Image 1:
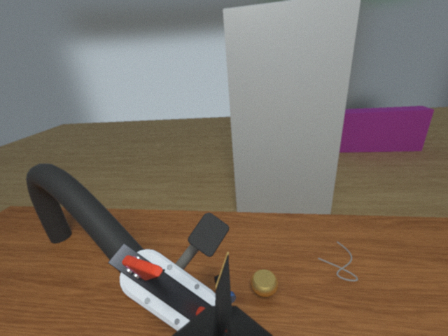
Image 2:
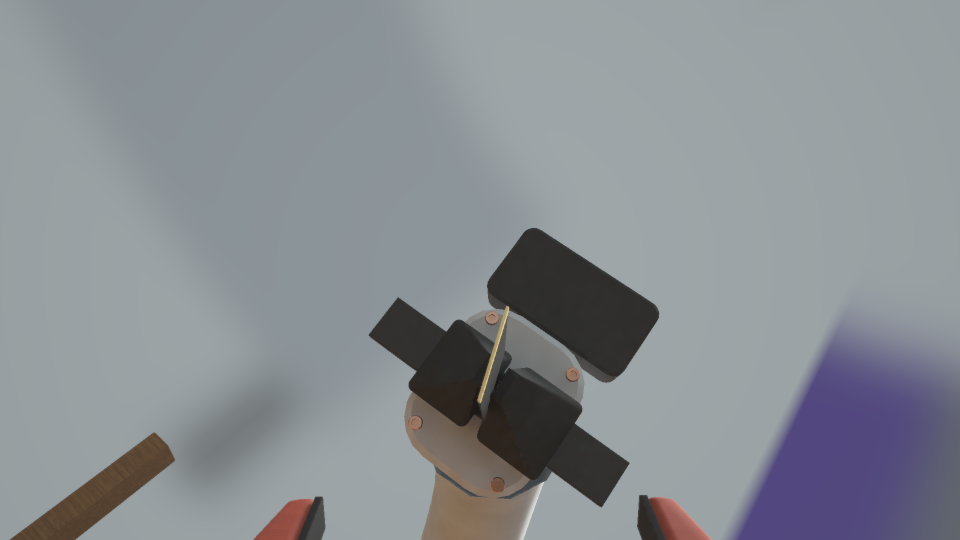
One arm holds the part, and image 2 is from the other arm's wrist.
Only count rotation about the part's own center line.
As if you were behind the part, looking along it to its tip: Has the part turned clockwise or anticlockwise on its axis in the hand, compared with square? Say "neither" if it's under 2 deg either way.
Clockwise

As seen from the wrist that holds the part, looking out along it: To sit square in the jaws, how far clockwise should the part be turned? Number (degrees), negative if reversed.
-19

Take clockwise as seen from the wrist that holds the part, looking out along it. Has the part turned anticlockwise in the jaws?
No

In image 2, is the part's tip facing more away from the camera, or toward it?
Toward
